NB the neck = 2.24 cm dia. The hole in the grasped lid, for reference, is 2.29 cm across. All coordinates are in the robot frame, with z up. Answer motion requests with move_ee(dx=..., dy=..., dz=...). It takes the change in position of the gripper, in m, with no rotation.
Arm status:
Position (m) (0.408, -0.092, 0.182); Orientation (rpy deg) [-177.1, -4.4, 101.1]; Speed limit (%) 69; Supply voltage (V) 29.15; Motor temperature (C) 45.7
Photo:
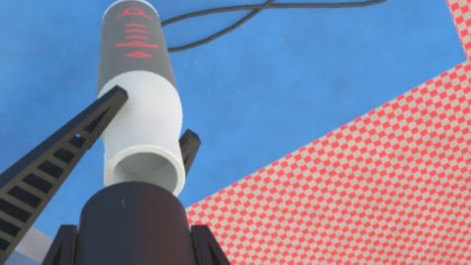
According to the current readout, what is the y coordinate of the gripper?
-0.092
